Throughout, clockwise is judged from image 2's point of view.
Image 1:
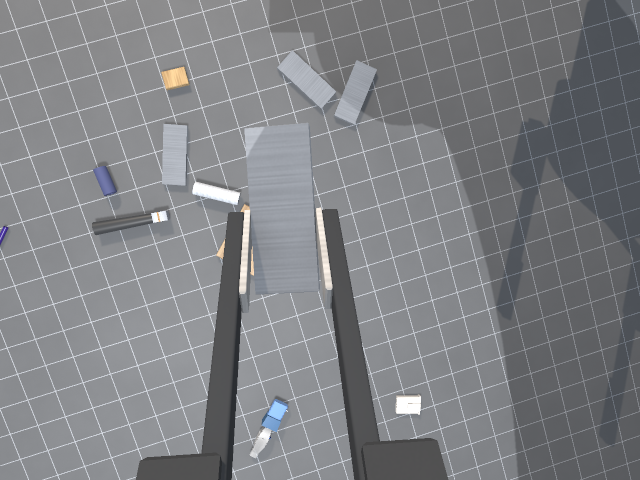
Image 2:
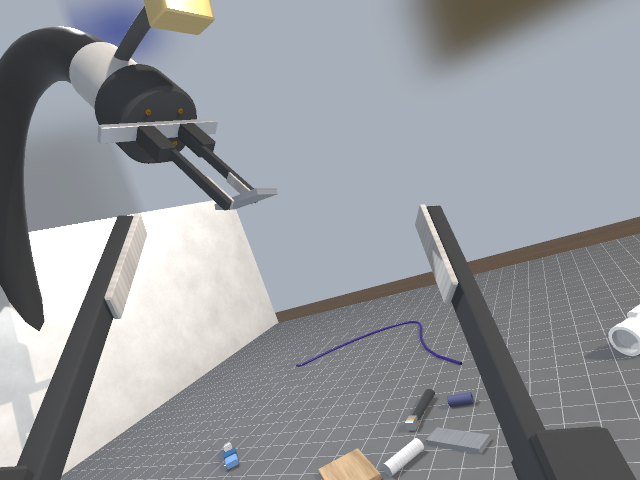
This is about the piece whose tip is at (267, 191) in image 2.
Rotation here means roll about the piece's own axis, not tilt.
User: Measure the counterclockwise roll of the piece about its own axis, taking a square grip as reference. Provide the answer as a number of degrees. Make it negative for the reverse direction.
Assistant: -9
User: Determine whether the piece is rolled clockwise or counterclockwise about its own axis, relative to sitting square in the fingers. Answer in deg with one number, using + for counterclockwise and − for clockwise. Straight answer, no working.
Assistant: -9
